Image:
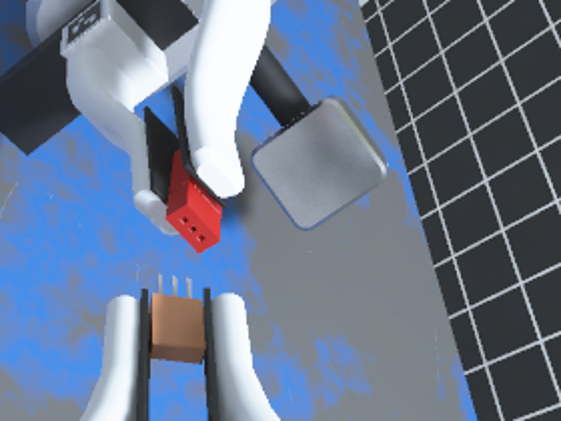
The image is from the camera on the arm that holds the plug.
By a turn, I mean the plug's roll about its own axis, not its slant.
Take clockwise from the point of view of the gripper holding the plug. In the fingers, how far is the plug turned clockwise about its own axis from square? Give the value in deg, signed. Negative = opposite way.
12.0

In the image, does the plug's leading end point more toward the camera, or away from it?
Away

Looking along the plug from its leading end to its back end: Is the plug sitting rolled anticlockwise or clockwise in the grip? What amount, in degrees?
Anticlockwise, 12.0°

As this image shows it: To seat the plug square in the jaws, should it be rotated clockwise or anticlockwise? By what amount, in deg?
Anticlockwise, 12.0°
